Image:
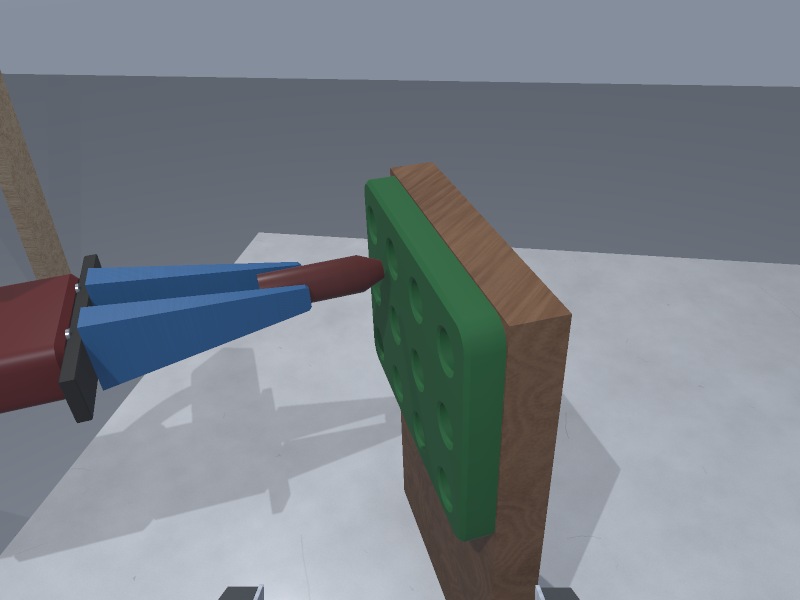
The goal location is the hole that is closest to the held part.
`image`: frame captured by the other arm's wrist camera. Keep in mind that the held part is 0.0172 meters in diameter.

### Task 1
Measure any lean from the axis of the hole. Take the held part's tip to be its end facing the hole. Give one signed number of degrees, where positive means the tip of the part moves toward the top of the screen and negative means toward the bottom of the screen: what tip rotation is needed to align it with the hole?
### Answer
-1.5
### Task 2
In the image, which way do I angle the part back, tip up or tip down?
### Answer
Tip down
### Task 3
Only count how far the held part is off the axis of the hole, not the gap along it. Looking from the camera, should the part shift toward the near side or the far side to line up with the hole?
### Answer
Near side
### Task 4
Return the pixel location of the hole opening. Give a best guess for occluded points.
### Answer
[391, 259]
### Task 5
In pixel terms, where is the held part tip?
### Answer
[381, 269]
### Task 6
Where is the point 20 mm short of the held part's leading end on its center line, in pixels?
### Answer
[339, 277]
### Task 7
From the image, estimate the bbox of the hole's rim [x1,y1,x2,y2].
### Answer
[386, 239, 397, 278]
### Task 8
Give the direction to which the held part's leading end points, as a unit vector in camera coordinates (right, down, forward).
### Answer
[0.96, -0.20, 0.20]
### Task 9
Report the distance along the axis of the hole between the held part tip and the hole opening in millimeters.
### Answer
4.1 mm
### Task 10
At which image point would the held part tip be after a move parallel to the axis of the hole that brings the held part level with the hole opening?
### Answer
[390, 267]
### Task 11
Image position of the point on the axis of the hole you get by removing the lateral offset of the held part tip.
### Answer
[382, 260]
